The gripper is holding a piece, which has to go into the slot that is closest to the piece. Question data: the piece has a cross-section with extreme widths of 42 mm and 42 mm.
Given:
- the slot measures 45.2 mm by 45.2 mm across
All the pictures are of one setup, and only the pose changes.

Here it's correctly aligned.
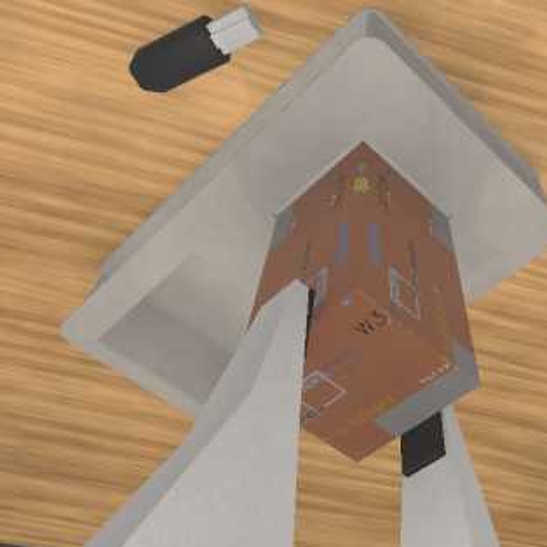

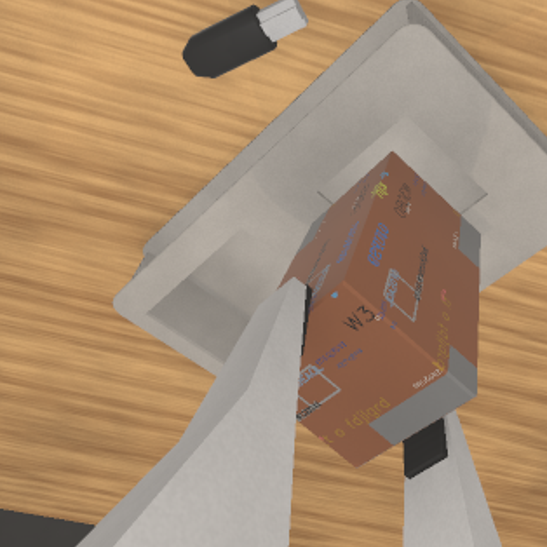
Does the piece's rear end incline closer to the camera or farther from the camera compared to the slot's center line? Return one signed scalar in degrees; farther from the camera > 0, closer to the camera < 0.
-4

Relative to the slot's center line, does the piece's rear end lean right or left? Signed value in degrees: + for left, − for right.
10

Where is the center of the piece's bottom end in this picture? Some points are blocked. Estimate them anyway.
(394, 227)

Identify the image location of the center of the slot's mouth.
(402, 193)

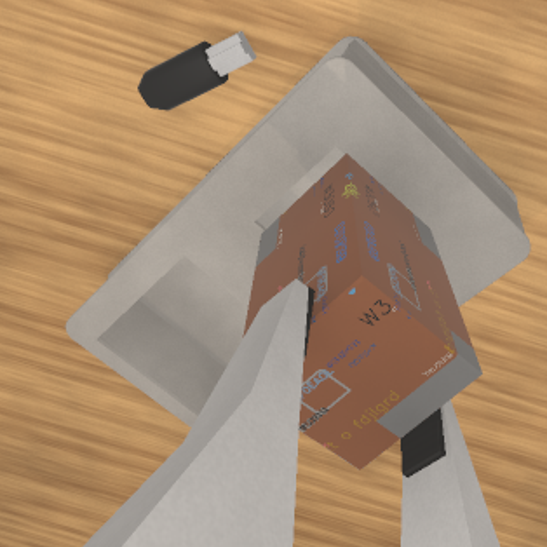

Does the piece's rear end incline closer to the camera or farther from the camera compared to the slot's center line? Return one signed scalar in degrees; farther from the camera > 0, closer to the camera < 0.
-3

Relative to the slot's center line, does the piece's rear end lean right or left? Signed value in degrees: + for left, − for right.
-10

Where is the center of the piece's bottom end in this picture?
(346, 230)

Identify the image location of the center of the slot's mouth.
(338, 225)

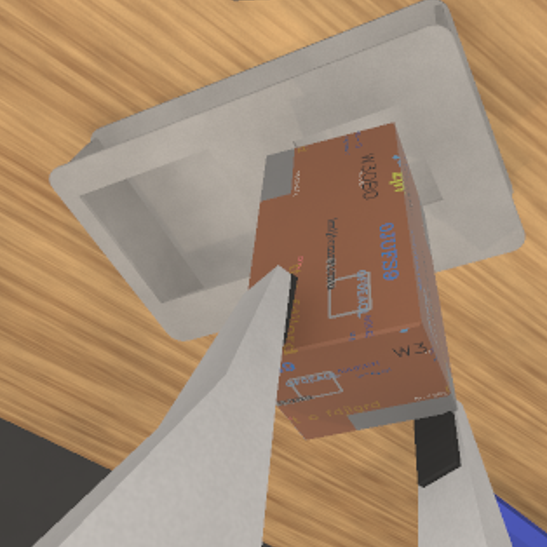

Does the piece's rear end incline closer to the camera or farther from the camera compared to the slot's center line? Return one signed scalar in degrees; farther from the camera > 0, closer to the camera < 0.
10

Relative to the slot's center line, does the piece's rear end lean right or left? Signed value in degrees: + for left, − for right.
-8

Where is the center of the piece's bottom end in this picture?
(349, 184)

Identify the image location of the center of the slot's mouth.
(369, 171)

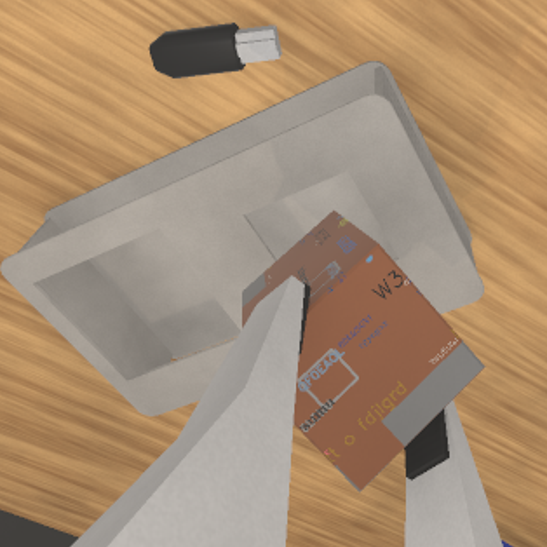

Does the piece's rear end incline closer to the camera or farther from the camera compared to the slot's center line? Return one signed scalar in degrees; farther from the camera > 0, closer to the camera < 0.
-28

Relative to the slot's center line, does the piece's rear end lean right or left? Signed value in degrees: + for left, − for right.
-9

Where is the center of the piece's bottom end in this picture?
(327, 292)

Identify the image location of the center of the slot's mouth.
(322, 237)

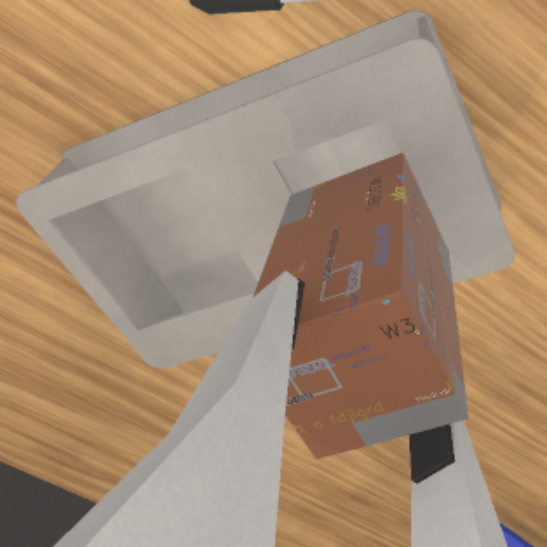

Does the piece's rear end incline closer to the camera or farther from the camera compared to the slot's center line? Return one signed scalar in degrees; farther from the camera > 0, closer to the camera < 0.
-3

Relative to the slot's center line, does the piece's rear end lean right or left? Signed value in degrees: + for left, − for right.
1

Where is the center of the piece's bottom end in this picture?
(371, 222)

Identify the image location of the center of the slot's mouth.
(352, 190)

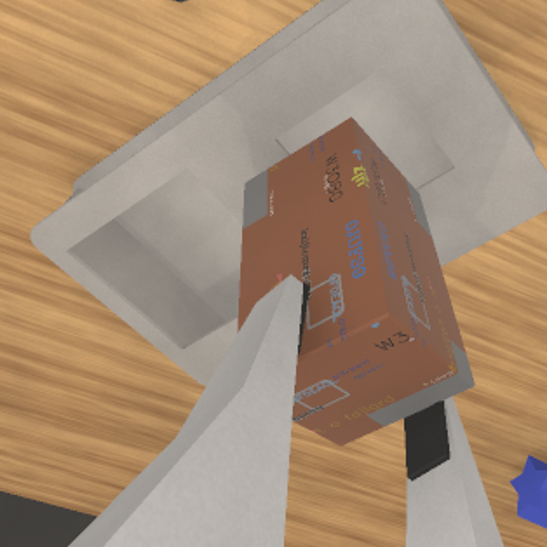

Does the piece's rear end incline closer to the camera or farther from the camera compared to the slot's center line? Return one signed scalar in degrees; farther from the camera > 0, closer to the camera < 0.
11

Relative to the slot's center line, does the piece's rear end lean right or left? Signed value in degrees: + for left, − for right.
-9

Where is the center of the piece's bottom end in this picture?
(335, 187)

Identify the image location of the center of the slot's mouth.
(366, 153)

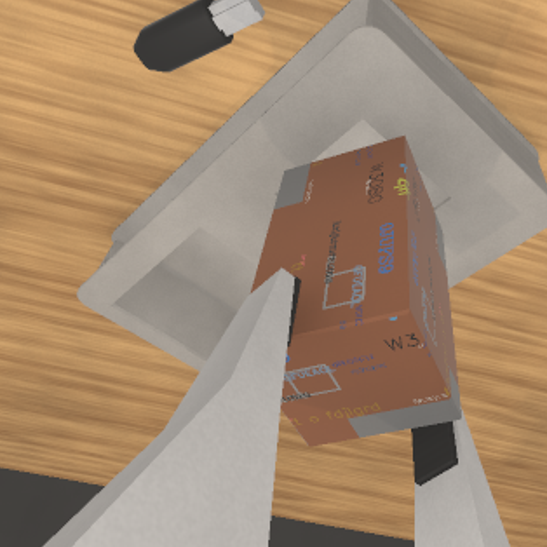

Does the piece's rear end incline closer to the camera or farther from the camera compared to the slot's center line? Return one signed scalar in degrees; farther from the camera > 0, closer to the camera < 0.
0

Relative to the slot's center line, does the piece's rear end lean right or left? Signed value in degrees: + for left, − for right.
0

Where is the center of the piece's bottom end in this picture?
(366, 200)

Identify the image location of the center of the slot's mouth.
(362, 196)
